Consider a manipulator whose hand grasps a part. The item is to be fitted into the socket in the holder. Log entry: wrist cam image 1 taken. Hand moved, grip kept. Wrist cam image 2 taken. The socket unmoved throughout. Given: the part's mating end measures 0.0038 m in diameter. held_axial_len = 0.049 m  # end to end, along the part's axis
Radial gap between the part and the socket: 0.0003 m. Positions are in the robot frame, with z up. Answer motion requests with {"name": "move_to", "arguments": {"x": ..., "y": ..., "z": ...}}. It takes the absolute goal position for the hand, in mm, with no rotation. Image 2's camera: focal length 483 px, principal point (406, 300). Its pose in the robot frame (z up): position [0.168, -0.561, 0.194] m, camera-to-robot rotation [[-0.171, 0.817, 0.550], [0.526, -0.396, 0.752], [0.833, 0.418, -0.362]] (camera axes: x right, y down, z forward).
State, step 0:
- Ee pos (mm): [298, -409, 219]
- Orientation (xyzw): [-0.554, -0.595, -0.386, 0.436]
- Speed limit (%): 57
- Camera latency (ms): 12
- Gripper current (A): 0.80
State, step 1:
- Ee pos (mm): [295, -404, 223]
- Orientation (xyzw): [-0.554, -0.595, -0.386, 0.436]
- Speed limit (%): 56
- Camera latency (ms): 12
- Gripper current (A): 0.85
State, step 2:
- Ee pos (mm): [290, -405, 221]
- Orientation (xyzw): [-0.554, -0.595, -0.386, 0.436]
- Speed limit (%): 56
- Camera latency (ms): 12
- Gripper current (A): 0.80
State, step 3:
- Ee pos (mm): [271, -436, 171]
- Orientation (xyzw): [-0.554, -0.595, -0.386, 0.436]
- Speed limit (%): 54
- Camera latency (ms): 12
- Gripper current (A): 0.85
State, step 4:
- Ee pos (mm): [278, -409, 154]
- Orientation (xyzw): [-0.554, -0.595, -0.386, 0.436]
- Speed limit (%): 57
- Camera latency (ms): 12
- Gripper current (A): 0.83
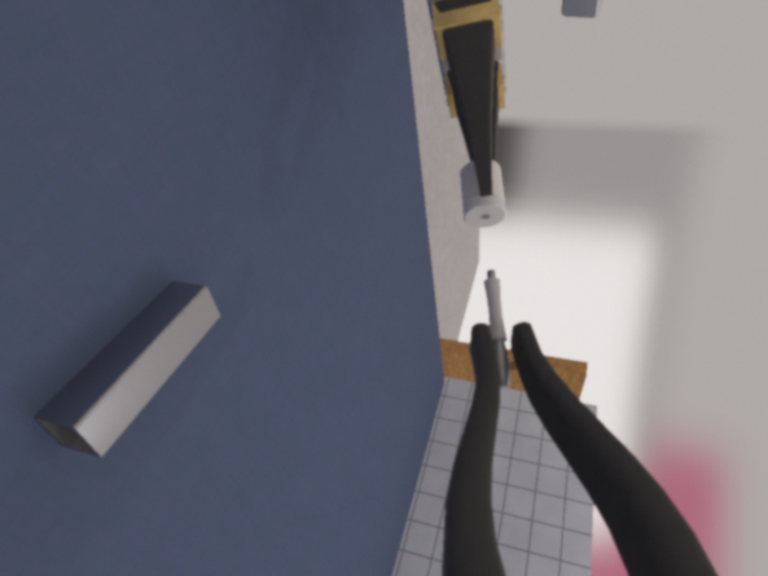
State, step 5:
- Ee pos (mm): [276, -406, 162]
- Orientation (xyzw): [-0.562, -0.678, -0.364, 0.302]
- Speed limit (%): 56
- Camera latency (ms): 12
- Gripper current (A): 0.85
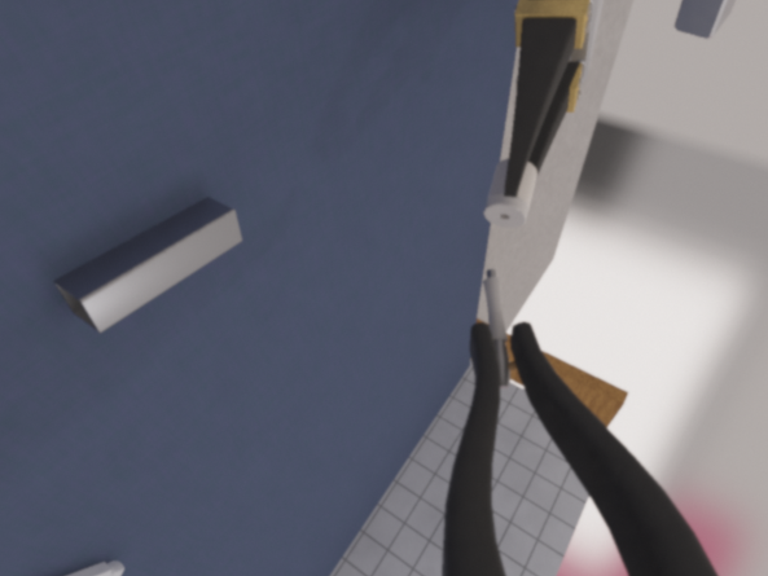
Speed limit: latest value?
56%

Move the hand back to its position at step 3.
{"name": "move_to", "arguments": {"x": 271, "y": -436, "z": 171}}
